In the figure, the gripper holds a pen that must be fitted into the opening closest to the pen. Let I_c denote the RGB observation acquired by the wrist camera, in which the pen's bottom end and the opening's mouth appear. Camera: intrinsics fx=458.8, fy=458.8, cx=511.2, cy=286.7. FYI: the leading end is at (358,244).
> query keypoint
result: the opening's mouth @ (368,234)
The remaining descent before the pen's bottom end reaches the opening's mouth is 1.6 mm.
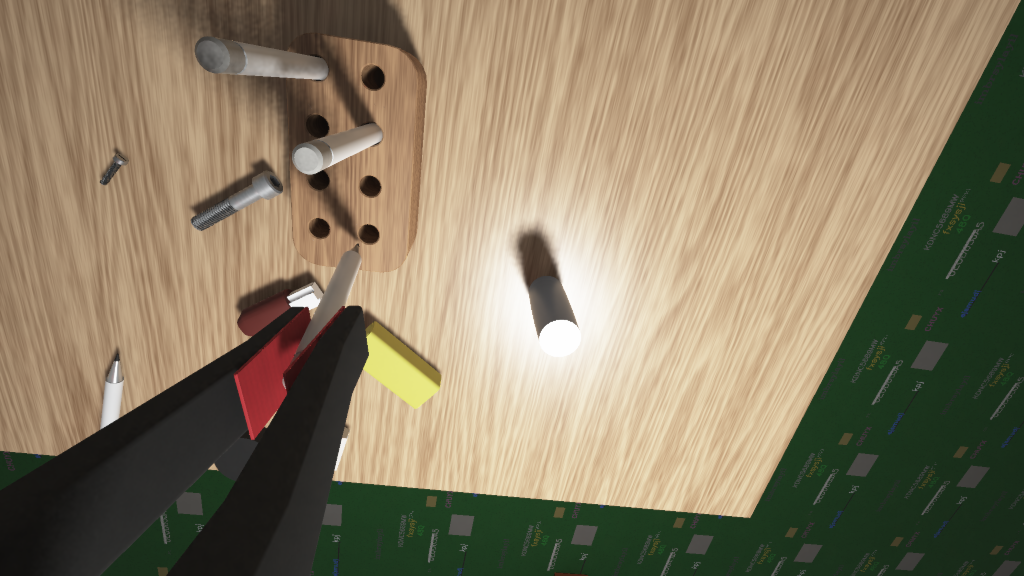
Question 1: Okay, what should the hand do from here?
Tilt the pen's tail end 5° left and 4° up in the image, pivoting on its leading end. Move the pen 5 mm right and 4 mm up in the image. Then push it straight in.
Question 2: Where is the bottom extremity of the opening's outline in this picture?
(369,244)
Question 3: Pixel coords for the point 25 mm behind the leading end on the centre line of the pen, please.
(348,266)
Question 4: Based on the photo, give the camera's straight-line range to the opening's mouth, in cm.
22.4 cm
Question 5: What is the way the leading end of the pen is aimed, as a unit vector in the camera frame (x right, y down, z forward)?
[-0.14, -0.45, 0.88]
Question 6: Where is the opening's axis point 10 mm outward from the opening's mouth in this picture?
(363,240)
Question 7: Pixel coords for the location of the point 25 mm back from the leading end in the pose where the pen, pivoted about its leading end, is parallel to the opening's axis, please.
(342,262)
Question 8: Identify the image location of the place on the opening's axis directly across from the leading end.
(367,235)
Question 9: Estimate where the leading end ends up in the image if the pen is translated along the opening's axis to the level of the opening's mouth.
(359,243)
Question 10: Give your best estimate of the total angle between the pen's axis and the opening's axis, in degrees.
6
